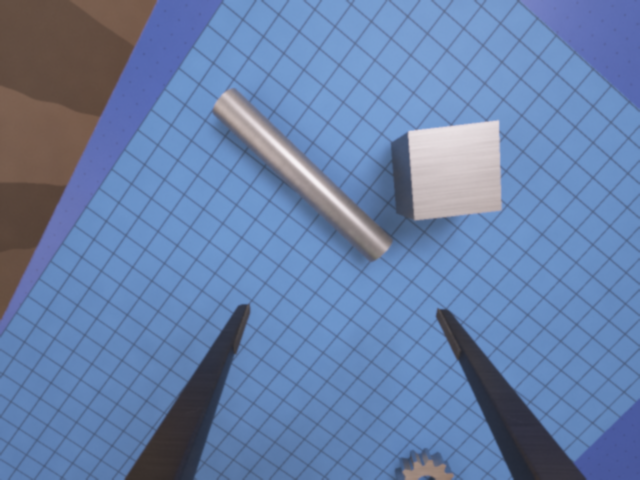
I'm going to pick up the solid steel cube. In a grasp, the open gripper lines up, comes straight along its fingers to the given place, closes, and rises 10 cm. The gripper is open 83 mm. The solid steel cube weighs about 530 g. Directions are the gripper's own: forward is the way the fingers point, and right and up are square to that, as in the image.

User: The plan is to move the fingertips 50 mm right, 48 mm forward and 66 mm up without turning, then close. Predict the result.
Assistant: It's held firmly, and lifts cleanly.
